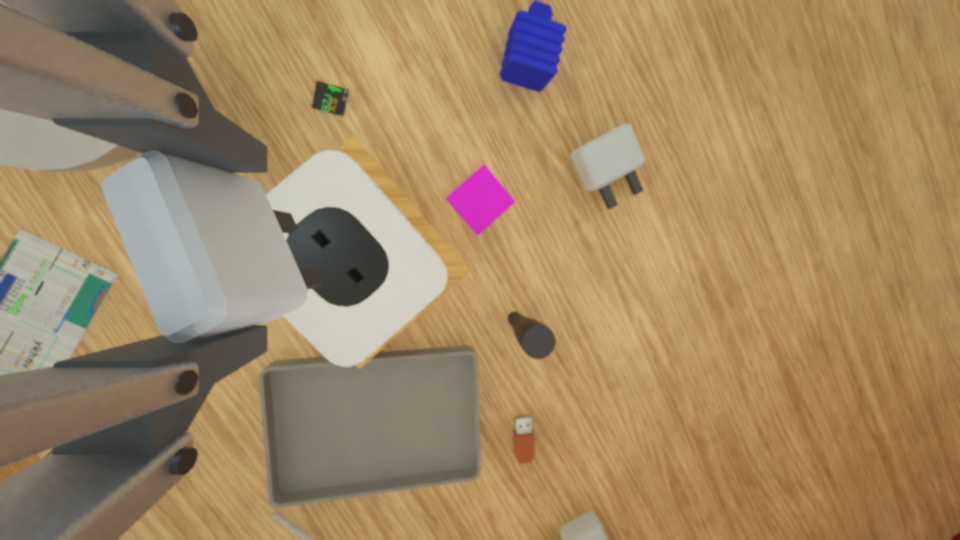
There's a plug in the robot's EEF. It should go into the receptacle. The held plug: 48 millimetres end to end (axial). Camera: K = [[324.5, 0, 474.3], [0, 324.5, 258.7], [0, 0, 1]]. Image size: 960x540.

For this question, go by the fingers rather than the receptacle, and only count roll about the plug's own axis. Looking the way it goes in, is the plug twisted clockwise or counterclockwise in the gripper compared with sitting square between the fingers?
It's twisted counterclockwise in the gripper.

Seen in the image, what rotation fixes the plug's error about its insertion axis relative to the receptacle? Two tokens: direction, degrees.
anticlockwise 15

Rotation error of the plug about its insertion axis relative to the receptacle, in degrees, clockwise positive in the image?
+15

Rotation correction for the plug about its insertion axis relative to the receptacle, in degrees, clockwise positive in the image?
-15

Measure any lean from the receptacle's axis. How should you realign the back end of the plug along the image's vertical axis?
Tilt it down

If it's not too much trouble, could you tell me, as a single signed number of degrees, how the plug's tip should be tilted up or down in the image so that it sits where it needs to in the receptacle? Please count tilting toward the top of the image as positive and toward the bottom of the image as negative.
+8°

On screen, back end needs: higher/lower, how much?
Lower, 8°

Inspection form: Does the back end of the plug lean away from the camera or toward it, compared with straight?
The back end leans 16° away from the camera.

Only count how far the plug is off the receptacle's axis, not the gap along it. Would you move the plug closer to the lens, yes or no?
Yes

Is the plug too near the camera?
No

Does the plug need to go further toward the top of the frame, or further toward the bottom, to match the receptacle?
Further toward the bottom

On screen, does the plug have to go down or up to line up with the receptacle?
Down

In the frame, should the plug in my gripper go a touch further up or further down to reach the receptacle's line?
down
